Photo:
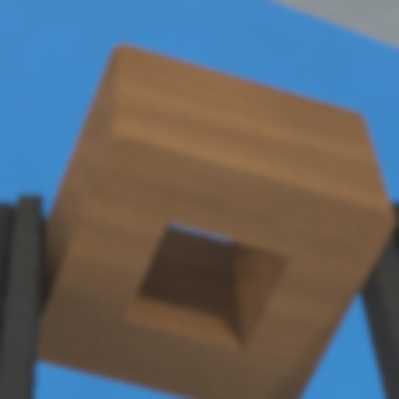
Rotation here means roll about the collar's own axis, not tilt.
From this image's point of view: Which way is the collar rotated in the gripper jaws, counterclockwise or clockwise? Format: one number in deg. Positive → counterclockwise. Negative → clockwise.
-19

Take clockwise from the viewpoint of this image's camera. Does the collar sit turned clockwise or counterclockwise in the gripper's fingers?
clockwise

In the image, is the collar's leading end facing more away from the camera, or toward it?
away
